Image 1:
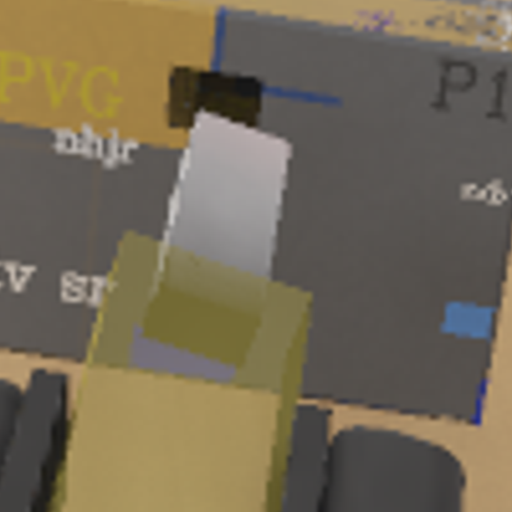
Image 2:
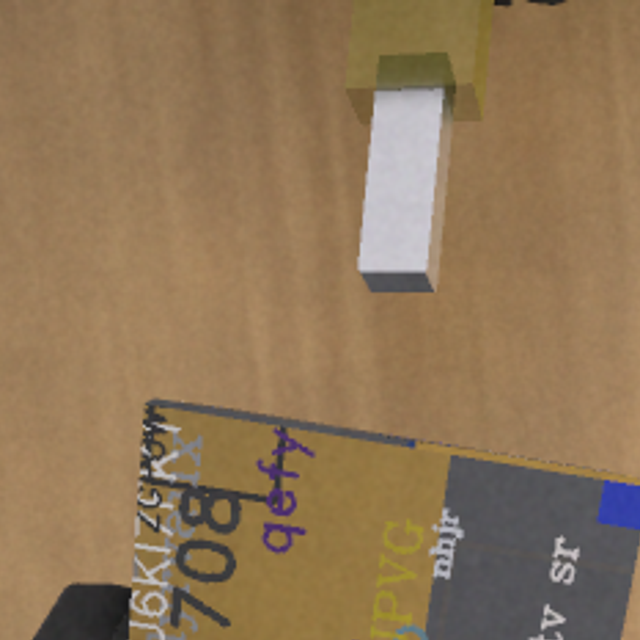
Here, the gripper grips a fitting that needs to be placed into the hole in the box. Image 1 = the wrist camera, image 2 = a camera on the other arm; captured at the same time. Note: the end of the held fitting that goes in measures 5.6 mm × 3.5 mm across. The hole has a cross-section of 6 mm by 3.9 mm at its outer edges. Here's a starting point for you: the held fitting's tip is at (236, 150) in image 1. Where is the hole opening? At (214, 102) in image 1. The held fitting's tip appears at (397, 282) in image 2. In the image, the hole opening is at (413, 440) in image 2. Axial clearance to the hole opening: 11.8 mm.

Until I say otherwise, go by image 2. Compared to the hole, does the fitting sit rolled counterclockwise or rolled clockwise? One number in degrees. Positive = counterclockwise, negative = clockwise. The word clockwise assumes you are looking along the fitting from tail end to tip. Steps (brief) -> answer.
Across its tip, its midline runs from (364, 282) to (431, 282)
Matched to the hole, that would run from (362, 278) to (432, 286)
So it's rolled about 14° clockwise
=> -14

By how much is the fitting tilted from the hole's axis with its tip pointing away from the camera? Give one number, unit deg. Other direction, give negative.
-20
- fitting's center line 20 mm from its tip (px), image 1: (196, 352)
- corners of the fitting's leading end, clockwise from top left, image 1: (199, 108), (290, 141), (271, 190), (182, 158)
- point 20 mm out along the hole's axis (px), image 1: (164, 163)
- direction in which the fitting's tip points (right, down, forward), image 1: [0.06, -0.71, 0.70]
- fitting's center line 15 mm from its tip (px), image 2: (414, 102)
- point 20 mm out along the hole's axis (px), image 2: (449, 175)
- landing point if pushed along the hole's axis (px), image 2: (378, 434)
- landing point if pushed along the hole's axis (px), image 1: (259, 115)

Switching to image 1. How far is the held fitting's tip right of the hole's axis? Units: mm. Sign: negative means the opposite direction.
2.9
